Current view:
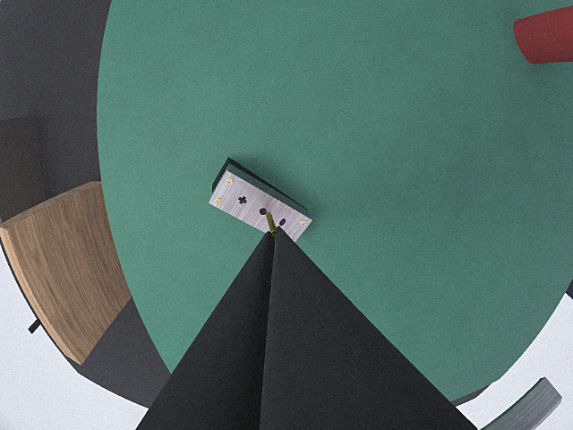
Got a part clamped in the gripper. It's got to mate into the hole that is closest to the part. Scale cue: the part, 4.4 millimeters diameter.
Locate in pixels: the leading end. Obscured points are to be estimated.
(268, 214)
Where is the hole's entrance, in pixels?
(263, 211)
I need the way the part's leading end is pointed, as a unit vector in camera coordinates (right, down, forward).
[-0.20, -0.42, 0.88]
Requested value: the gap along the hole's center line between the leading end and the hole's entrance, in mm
5
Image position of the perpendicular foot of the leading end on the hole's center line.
(263, 214)
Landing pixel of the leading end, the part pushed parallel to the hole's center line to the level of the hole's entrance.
(268, 211)
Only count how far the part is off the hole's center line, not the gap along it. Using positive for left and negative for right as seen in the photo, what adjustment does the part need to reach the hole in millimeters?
+4 mm
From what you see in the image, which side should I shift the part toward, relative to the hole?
The left
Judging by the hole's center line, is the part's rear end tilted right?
yes
